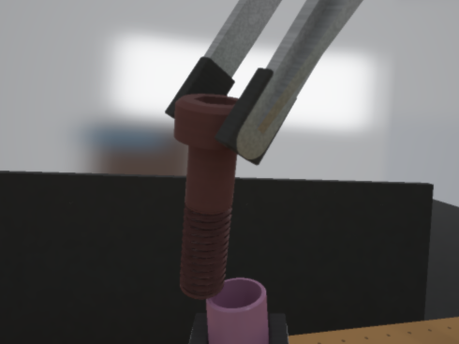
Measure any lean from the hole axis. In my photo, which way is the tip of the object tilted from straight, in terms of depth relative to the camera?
Away from the camera
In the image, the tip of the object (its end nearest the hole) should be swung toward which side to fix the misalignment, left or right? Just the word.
right
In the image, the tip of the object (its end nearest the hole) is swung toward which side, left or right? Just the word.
left
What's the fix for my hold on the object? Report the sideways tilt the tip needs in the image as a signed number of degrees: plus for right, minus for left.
7.7°
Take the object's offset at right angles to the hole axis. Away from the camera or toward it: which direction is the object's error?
Away from the camera.
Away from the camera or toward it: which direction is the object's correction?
Toward the camera.
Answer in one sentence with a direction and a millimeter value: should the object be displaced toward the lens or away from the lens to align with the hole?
It should be displaced 5.2 mm toward the lens.
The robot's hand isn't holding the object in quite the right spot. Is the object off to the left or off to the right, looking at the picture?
It's off to the left.
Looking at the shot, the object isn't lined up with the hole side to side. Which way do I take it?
Right
